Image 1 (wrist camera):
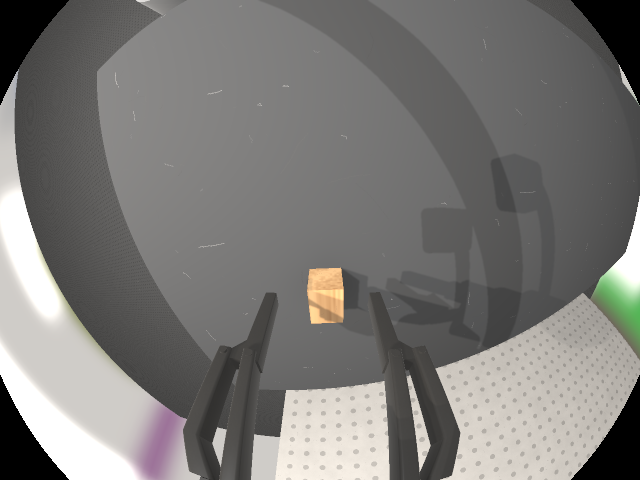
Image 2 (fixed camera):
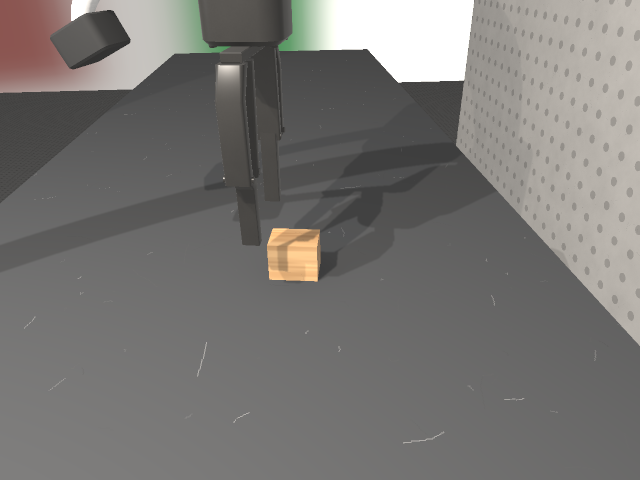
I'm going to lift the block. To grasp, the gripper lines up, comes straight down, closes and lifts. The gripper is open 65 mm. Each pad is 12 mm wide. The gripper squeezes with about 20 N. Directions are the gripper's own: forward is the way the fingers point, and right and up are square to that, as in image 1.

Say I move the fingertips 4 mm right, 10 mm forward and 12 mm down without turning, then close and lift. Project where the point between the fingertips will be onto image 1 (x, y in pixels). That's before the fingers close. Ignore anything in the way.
(328, 303)

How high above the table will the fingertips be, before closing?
37 mm

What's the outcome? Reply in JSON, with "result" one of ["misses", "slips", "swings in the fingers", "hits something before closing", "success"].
{"result": "misses"}

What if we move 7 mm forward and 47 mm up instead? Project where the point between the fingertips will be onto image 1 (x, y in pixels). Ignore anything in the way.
(322, 234)

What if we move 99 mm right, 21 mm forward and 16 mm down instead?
(432, 292)

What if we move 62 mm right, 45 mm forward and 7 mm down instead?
(390, 271)

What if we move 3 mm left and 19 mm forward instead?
(319, 284)
